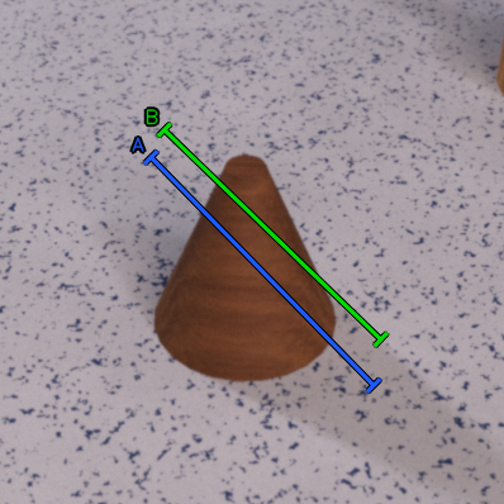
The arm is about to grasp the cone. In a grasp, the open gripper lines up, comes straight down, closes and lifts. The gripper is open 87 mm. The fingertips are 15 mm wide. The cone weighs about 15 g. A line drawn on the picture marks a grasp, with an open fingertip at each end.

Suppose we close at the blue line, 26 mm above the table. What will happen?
It's held firmly, and lifts cleanly.
